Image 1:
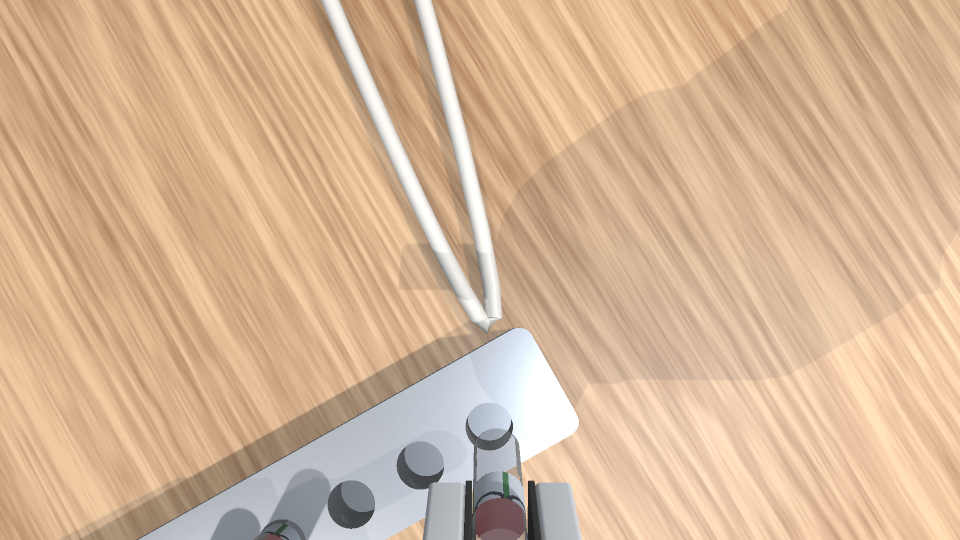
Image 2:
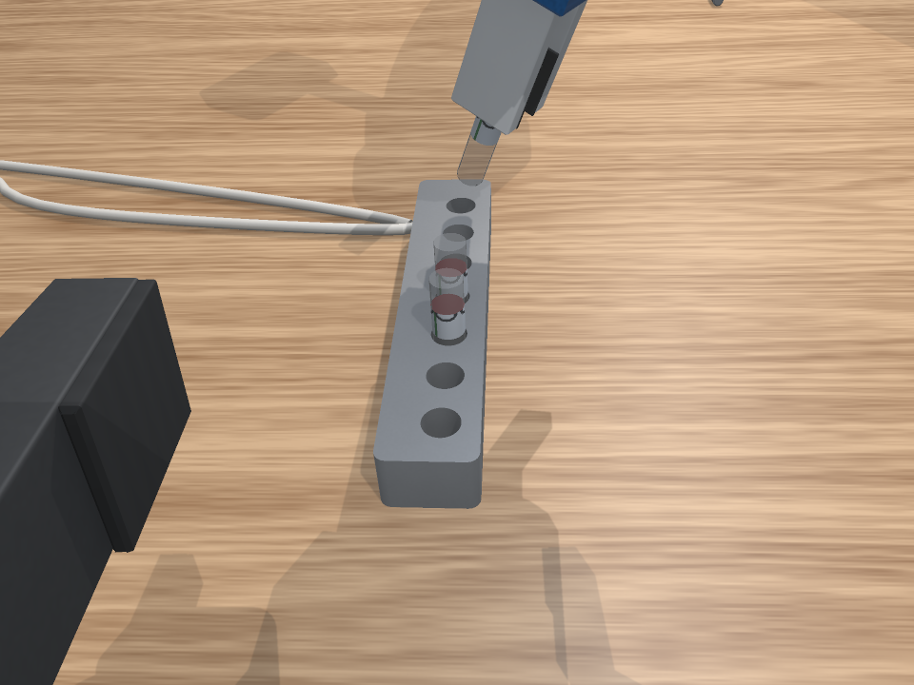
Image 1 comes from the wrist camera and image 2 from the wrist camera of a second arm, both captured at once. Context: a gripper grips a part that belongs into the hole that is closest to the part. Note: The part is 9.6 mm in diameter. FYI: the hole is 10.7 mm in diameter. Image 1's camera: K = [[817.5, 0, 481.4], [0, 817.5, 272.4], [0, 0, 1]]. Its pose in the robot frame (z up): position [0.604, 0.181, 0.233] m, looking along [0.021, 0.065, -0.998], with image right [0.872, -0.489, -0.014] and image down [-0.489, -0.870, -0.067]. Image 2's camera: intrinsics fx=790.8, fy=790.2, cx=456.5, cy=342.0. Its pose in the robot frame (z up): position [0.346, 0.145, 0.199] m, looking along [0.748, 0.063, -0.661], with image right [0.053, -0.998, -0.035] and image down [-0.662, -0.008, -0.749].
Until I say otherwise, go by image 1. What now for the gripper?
Swing the part's back end 20.1° up in the image, pivoting on its tip. Move the part 2 mm left and 3 mm up in the image. Then push it straight in.
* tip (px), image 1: (496, 446)
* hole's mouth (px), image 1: (489, 426)
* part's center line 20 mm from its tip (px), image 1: (498, 498)
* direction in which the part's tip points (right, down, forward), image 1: [0.00, -0.28, 0.96]
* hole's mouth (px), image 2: (460, 205)
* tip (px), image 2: (469, 177)
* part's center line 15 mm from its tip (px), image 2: (481, 144)
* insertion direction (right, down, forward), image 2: [0.04, 0.75, 0.66]
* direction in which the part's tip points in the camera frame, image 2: [-0.26, 0.60, 0.76]
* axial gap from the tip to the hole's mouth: 11 mm
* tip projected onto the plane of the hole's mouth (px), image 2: (470, 205)
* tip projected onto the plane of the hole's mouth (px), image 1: (496, 439)
